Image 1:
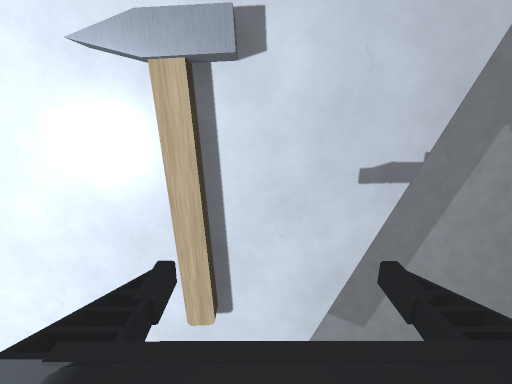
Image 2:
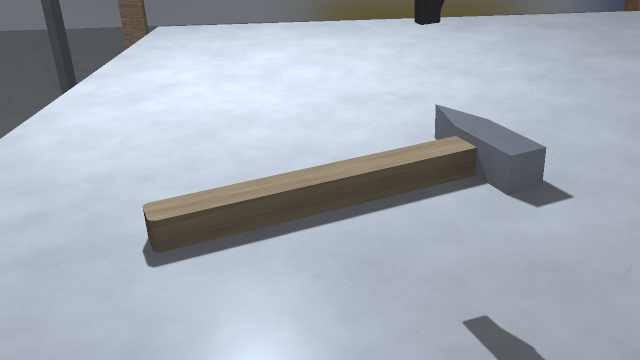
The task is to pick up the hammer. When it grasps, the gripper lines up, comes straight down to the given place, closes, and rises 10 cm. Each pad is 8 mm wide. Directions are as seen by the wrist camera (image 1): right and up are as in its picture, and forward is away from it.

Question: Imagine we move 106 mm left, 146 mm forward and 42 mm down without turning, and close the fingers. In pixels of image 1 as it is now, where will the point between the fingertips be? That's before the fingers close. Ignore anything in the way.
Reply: [153, 269]

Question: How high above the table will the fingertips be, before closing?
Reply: 12 mm

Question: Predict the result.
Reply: A finger hits the hammer on the way in.

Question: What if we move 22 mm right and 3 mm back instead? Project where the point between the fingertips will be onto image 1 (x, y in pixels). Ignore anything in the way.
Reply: [334, 274]

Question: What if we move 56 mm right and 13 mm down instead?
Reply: [418, 304]

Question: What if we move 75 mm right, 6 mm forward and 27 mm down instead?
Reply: [456, 332]

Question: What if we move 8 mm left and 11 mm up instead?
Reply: [257, 245]

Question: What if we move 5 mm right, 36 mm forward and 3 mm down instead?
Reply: [281, 257]

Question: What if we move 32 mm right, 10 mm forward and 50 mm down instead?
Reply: [350, 380]

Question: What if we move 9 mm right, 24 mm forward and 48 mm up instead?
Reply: [293, 158]

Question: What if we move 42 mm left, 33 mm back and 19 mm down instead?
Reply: [133, 380]
